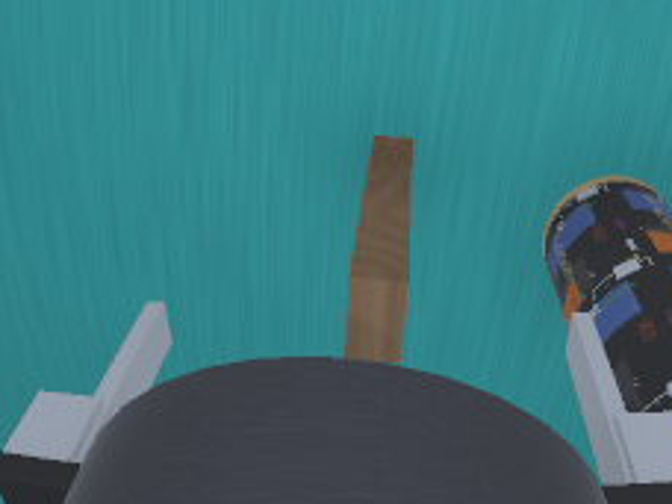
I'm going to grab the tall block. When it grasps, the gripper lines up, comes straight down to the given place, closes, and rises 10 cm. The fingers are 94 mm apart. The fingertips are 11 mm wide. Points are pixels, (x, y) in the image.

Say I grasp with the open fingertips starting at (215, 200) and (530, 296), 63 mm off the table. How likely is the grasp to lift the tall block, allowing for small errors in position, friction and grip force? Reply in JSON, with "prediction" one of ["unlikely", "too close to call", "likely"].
{"prediction": "likely"}
